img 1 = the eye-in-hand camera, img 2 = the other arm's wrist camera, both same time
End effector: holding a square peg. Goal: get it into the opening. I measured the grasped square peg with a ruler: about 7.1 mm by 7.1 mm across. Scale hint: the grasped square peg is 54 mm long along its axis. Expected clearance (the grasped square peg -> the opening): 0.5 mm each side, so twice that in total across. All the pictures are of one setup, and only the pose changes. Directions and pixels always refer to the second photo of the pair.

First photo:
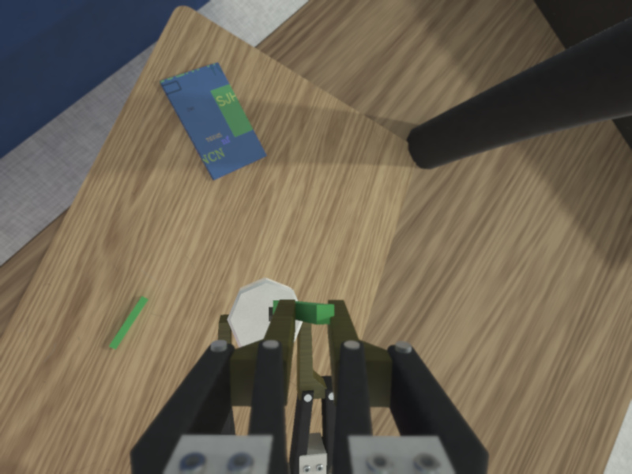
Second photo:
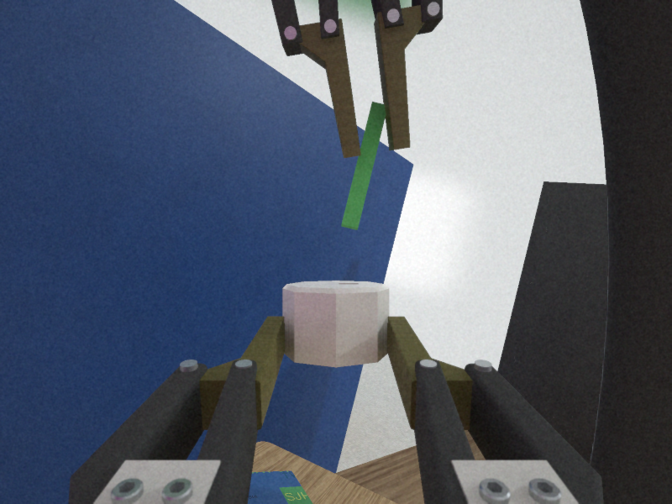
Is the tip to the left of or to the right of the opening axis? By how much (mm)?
Right, 0.4 mm
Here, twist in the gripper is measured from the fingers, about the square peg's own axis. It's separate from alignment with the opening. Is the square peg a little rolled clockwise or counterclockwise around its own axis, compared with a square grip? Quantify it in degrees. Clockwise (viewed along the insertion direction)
Counterclockwise, 1°

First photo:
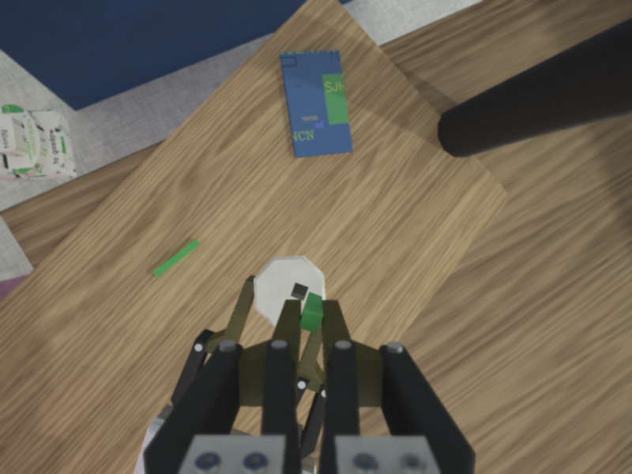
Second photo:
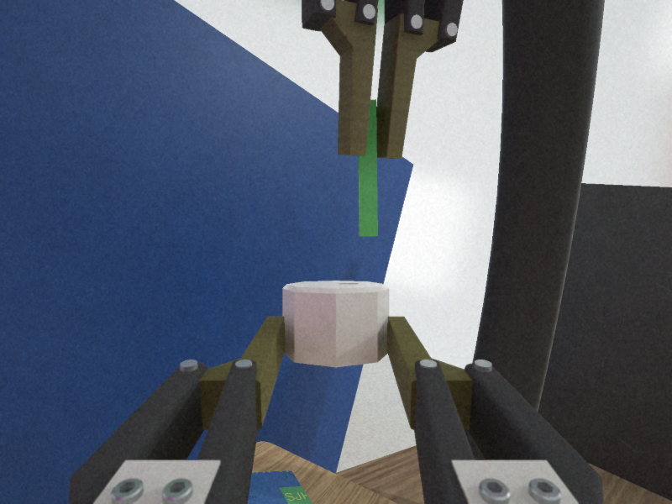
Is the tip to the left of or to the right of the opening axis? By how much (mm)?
Right, 8.0 mm
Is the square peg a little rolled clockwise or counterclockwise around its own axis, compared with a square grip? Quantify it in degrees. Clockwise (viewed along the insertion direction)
Clockwise, 19°

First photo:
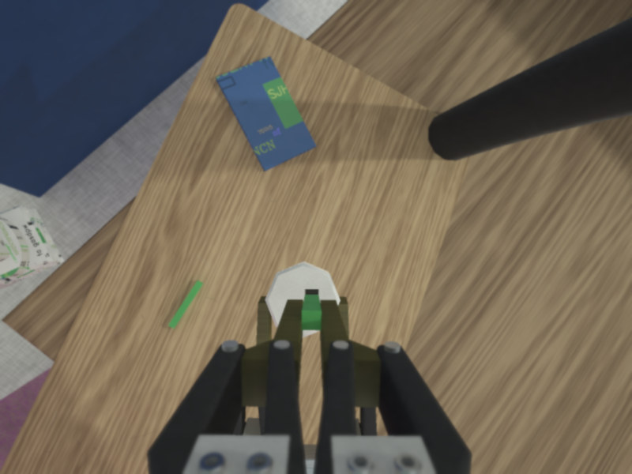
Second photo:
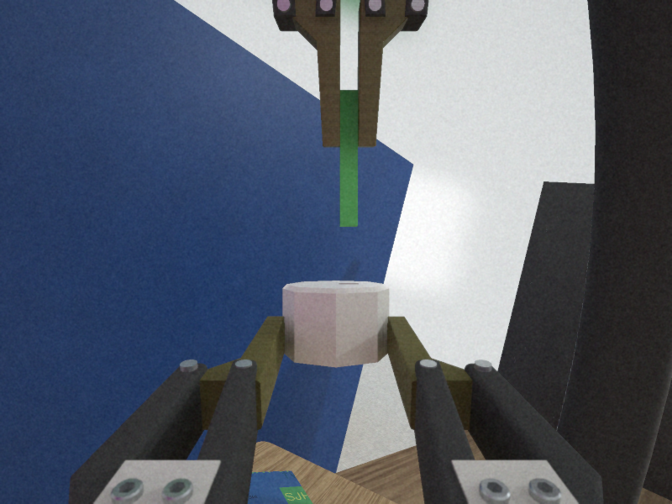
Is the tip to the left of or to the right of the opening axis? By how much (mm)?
0.0 mm
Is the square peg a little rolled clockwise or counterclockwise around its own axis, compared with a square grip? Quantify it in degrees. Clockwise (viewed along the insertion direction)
0°

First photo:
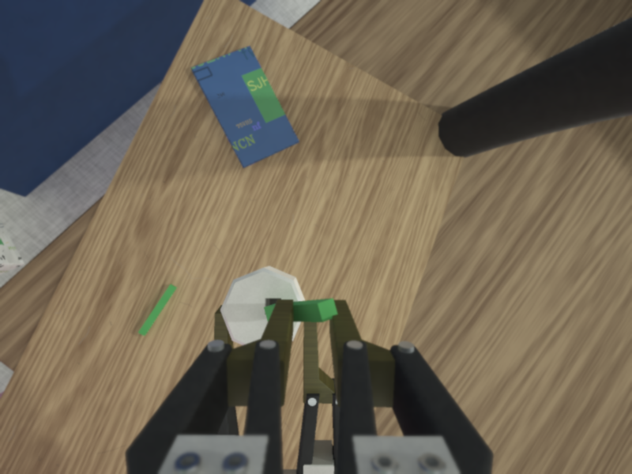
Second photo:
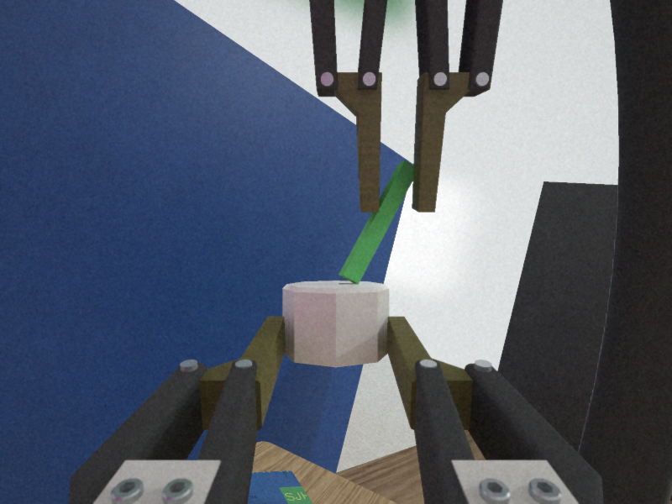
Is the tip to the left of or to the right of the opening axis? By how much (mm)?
Left, 0.1 mm
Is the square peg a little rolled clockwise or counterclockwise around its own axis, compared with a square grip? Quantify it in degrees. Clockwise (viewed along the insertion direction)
Counterclockwise, 18°

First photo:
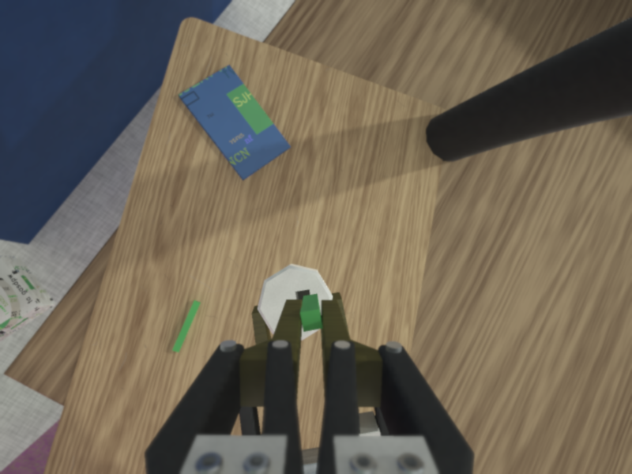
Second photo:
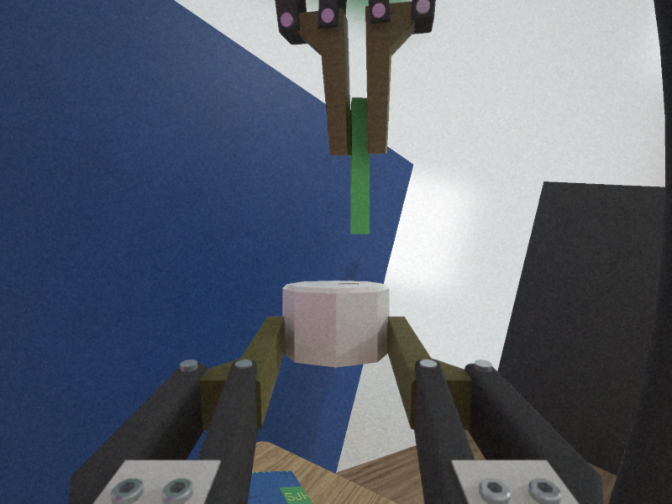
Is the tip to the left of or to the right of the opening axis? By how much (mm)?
Right, 4.6 mm
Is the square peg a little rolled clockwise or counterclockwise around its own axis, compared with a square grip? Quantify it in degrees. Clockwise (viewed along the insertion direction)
Counterclockwise, 11°
